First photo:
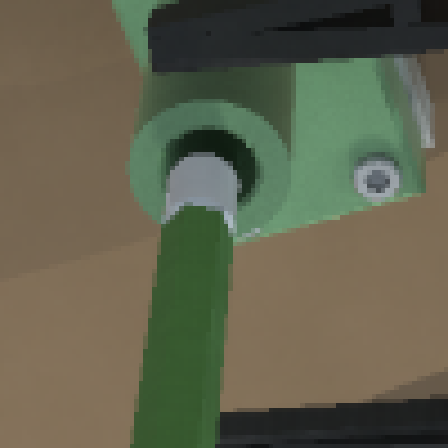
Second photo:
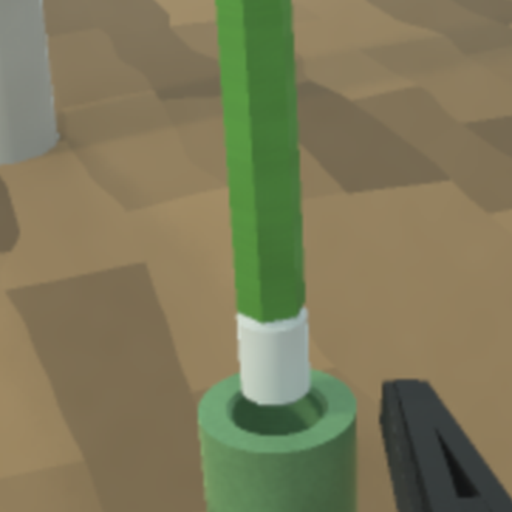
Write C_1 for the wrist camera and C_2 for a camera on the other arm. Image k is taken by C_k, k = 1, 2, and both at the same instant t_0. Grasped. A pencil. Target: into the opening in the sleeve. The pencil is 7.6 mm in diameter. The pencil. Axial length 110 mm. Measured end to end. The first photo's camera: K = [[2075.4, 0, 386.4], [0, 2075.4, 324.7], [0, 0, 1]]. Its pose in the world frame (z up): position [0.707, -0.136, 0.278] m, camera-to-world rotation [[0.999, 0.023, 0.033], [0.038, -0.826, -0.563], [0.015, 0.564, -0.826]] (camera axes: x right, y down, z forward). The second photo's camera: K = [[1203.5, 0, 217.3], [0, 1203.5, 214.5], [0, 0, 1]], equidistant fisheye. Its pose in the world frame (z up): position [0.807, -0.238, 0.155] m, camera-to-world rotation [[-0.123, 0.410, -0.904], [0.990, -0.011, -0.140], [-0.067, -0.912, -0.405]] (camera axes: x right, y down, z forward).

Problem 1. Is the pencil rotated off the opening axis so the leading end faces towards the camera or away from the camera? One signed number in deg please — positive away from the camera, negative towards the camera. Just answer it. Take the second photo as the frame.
0
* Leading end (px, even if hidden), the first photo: x=204, y=179
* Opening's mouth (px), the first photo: x=210, y=172
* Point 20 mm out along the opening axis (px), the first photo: x=199, y=271
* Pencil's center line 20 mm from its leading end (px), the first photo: x=192, y=280
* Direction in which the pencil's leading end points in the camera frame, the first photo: [-0.01, -0.56, 0.83]
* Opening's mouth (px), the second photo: x=277, y=407
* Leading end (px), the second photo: x=276, y=393
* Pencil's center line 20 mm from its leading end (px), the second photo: x=267, y=230
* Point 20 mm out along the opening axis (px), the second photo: x=268, y=245
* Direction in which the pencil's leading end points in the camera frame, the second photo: [0.07, 0.91, 0.40]
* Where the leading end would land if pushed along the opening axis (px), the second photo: x=276, y=404
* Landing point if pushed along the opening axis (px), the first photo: x=205, y=172
